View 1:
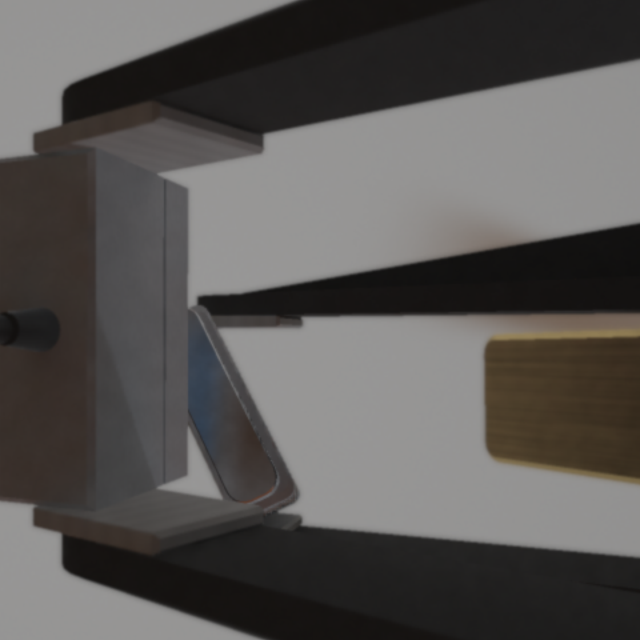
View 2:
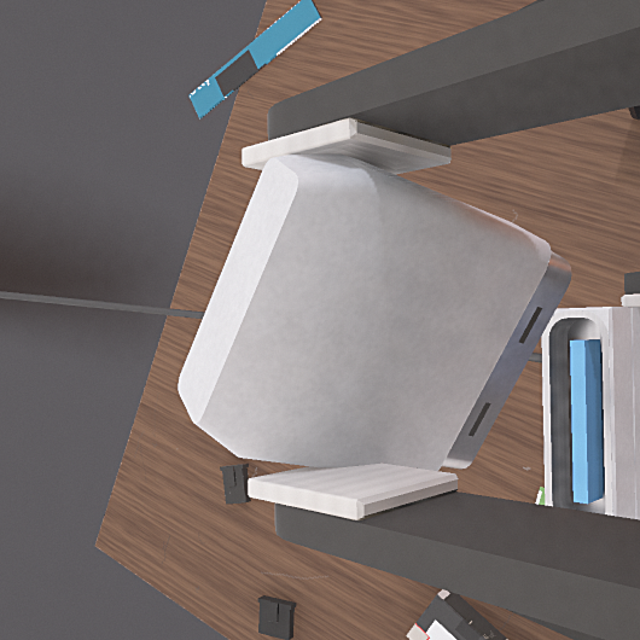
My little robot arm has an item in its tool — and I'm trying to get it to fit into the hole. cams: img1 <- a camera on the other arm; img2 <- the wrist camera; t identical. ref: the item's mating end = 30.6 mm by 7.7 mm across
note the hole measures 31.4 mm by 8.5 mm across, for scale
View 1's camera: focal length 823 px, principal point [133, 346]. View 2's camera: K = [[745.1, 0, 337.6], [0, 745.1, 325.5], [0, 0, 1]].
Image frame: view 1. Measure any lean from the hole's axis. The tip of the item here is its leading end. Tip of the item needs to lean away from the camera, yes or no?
Yes

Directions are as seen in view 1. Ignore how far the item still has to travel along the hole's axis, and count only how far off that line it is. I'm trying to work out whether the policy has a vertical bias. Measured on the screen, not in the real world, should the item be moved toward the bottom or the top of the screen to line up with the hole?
Top

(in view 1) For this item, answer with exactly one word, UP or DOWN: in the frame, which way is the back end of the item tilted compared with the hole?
DOWN

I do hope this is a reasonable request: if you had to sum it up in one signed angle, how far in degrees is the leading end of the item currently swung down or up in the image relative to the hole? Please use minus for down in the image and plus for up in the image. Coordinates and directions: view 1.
+11.6°
